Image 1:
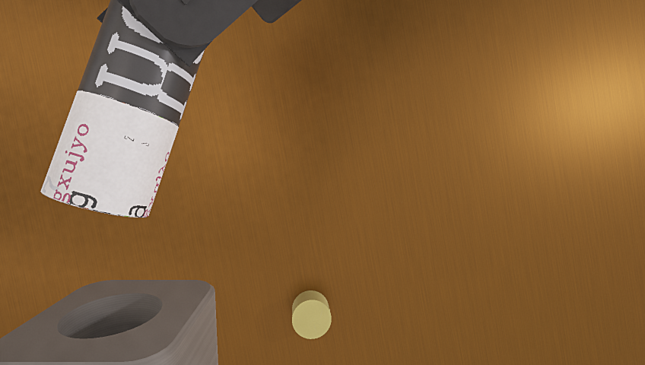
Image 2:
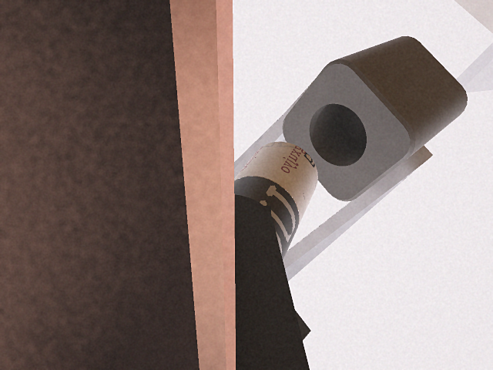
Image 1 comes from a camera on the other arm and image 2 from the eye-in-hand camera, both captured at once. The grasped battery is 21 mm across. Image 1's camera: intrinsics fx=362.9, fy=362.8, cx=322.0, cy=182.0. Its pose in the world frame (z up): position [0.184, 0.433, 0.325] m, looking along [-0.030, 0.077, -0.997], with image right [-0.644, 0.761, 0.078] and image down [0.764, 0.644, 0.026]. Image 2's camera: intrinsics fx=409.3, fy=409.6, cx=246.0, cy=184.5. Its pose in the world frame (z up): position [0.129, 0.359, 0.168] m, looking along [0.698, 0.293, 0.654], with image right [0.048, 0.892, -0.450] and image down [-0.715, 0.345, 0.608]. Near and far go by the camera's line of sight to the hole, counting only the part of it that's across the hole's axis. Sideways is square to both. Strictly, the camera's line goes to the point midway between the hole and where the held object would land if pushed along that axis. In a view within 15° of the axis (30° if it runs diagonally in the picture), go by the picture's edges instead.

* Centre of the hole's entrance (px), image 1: (112, 313)
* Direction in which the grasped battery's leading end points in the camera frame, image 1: [-0.29, 0.95, -0.08]
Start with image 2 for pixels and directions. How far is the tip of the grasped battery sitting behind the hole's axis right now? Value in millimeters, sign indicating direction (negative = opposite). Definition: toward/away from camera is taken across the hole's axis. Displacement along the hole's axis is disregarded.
3.4
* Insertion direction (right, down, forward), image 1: [0.00, 0.99, 0.14]
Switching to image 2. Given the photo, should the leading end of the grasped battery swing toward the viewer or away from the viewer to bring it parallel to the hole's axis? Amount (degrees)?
Toward, 16°
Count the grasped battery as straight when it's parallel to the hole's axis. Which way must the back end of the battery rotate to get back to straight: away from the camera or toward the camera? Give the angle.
Away from the camera, 16°
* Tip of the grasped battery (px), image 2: (283, 173)
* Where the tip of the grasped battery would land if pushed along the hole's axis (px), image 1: (107, 321)
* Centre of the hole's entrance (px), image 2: (336, 135)
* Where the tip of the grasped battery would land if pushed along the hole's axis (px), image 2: (332, 144)
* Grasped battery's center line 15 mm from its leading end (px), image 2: (268, 198)
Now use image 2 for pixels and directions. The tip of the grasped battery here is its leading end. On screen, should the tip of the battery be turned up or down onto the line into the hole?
down
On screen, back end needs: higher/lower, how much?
Higher, 14°
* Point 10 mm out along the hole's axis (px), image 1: (109, 273)
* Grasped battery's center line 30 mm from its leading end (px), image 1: (142, 78)
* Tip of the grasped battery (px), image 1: (97, 205)
